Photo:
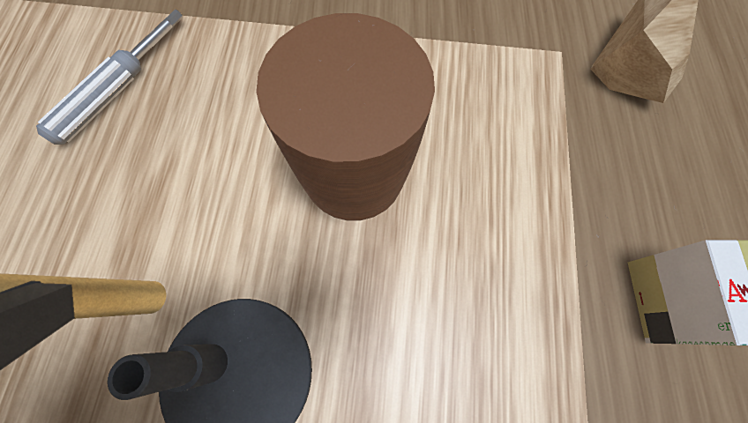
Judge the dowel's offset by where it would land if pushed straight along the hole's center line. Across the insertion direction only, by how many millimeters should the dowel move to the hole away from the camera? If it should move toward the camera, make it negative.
+11.4 mm
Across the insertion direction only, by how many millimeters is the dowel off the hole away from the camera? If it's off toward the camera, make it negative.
-11.4 mm
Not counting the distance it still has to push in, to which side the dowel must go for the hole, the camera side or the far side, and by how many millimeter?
To the far side, 11.4 mm.
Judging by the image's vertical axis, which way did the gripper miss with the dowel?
Up
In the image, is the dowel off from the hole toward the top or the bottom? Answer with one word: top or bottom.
top
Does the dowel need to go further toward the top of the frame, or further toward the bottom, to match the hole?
Further toward the bottom
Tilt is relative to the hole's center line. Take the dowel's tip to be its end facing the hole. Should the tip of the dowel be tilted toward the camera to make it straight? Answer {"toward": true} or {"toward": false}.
{"toward": false}
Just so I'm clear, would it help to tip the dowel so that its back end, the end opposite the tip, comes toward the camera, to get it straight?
Yes
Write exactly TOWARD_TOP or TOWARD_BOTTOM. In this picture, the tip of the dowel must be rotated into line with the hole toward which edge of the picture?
TOWARD_BOTTOM
